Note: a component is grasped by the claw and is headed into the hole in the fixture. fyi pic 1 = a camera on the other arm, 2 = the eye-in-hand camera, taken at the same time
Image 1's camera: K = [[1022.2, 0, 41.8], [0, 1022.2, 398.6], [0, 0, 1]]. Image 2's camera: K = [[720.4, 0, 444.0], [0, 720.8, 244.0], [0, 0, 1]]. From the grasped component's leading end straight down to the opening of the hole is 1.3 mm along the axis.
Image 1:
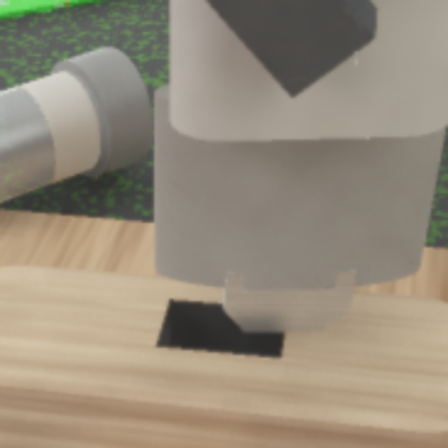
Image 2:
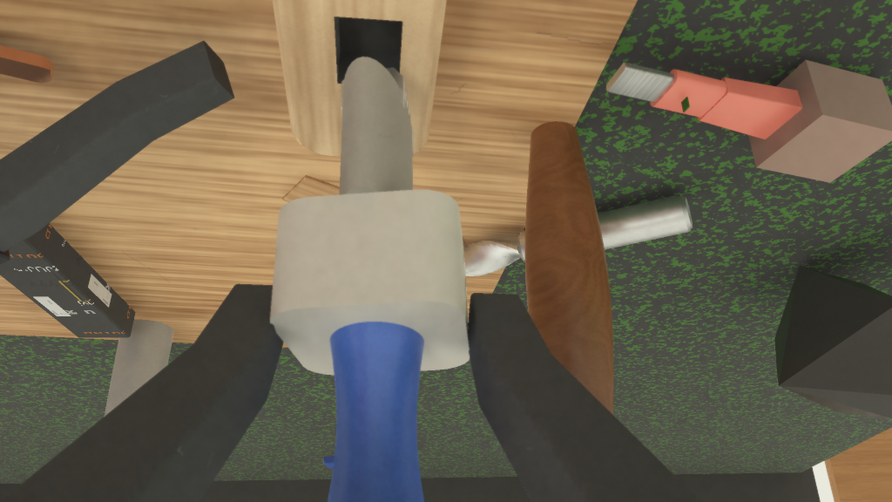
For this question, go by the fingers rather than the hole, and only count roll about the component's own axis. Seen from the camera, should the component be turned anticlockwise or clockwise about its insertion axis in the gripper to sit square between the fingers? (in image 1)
Clockwise

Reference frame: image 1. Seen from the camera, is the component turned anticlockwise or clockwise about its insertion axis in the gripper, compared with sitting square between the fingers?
Anticlockwise

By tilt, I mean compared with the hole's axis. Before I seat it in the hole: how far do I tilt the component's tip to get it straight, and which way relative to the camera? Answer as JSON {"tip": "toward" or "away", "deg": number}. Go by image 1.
{"tip": "away", "deg": 2}

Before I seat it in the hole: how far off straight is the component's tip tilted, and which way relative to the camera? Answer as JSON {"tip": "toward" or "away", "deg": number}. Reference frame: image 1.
{"tip": "toward", "deg": 2}

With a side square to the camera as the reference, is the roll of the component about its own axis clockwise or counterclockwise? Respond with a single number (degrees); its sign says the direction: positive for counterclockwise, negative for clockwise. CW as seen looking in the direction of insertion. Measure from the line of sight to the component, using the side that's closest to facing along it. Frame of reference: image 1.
8

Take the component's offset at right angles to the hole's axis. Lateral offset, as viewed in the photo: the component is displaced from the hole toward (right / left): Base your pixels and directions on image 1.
Right

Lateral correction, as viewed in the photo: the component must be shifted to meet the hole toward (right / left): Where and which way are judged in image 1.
Left

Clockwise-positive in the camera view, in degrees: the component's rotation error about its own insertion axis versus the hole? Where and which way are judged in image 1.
-10°

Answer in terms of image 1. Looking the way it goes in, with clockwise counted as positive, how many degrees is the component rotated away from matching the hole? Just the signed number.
-10

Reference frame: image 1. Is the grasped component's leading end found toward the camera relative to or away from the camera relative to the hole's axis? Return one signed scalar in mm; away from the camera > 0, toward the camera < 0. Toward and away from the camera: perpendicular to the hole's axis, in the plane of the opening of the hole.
1.9

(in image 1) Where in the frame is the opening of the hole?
[223, 327]

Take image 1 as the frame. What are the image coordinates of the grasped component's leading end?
[281, 317]

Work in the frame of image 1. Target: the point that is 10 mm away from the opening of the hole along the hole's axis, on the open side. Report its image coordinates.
[225, 278]

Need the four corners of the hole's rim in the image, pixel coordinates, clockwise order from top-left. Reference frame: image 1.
[169, 298], [289, 308], [281, 359], [155, 347]

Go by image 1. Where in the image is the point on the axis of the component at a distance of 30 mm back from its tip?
[295, 151]

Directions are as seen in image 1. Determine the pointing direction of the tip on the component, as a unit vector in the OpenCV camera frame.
[0.07, 0.78, 0.62]

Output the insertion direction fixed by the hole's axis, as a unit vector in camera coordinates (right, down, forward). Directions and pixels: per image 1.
[0.08, 0.76, 0.65]

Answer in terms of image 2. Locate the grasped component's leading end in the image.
[379, 87]

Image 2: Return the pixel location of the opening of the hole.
[368, 54]

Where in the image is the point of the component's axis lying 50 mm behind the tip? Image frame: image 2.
[378, 287]

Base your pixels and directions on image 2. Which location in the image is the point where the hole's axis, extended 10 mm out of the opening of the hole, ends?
[366, 90]

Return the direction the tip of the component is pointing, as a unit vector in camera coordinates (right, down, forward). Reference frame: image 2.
[-0.04, -0.89, 0.46]

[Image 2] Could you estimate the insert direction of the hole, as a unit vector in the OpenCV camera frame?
[0.00, -0.88, 0.47]

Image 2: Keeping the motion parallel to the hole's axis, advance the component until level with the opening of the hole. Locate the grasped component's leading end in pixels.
[379, 83]

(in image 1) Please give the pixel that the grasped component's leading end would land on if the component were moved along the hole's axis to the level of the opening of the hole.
[280, 323]
